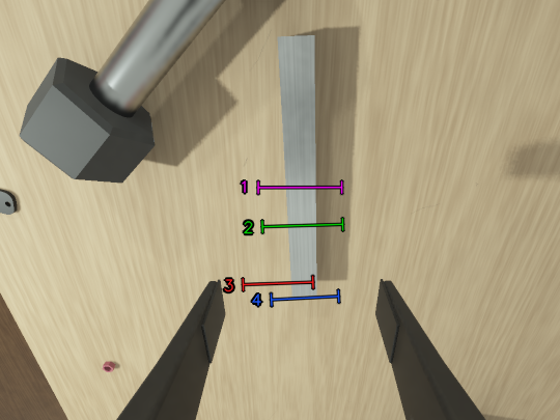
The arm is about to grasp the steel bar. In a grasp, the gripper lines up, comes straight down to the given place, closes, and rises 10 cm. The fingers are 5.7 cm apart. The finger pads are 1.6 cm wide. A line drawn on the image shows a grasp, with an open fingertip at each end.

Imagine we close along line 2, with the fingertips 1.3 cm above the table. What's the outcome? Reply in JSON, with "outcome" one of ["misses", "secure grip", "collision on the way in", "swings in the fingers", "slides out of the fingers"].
{"outcome": "secure grip"}
